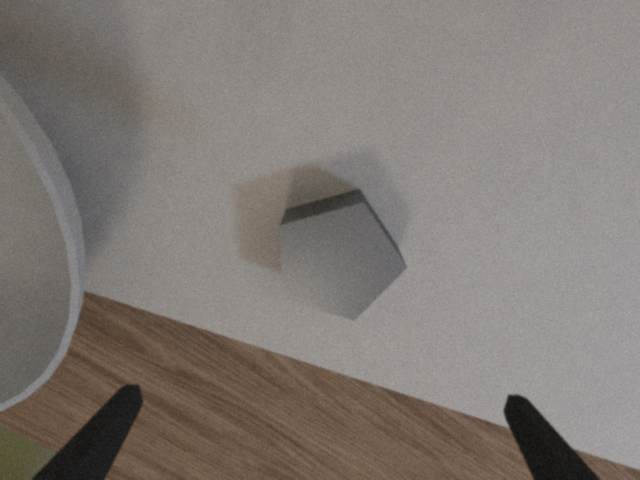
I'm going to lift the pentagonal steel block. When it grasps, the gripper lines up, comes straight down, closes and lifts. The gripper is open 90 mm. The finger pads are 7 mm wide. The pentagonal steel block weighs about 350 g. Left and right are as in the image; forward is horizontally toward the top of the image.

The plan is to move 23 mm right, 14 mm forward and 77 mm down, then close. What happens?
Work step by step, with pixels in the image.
Open fingertips: (273, 228) and (482, 232)
Their height above the table: 15 mm
Way in: clear.
The fingers overlap it by 5 mm from their tips.
Width at the pads: 42 mm
Once gripped, the pads press on it about 20° from head-on.
Weight: about 350 g
Center of mass: (336, 255), 15 mm horizontally from the middle of where it's gripped
The pads can hold that.
Answer: It's held firmly, and lifts cleanly.

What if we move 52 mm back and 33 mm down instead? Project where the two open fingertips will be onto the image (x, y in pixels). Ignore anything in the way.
(208, 423) and (438, 430)

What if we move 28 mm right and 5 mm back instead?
(255, 410) and (615, 420)

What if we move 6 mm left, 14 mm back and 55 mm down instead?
(200, 310) and (421, 315)
